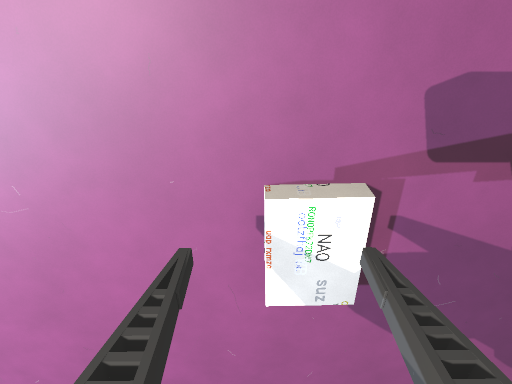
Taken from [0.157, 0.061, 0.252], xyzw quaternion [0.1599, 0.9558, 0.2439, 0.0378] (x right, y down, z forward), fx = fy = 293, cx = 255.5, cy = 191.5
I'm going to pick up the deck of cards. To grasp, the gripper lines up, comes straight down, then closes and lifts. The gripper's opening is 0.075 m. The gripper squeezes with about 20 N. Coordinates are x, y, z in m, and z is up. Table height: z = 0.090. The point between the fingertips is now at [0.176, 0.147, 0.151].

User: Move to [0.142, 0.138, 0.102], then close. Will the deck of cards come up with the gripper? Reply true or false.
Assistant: false
